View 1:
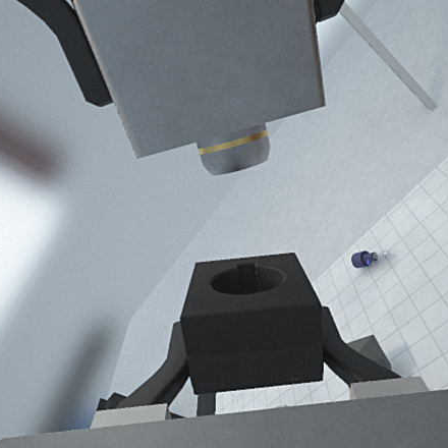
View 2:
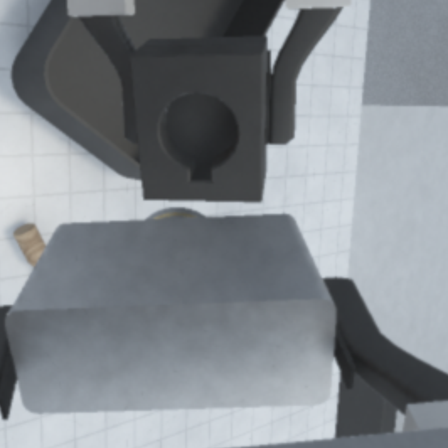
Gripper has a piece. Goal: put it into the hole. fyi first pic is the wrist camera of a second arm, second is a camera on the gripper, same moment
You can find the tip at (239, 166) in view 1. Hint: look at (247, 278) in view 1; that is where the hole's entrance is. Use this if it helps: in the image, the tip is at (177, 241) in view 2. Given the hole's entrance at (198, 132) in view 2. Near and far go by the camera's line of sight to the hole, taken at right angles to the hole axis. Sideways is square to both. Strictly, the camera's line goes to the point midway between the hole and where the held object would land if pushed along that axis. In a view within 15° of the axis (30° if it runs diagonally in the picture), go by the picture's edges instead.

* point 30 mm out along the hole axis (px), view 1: (236, 172)
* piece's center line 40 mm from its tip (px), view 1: (198, 12)
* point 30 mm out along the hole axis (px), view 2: (177, 174)
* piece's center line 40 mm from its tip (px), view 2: (173, 337)
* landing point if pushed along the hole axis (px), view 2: (196, 191)
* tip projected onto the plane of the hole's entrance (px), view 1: (248, 259)
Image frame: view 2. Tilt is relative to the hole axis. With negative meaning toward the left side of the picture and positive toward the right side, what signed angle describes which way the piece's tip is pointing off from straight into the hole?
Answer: -8°
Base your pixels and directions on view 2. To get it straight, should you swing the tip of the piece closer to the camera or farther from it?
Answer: closer
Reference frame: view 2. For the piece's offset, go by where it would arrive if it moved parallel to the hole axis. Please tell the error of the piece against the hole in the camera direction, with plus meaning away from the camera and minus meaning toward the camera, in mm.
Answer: +16.3 mm
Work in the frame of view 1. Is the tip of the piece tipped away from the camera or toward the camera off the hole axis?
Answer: away
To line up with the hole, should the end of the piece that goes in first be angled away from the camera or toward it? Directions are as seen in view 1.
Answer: toward
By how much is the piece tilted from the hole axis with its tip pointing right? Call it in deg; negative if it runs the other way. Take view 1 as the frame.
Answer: +9
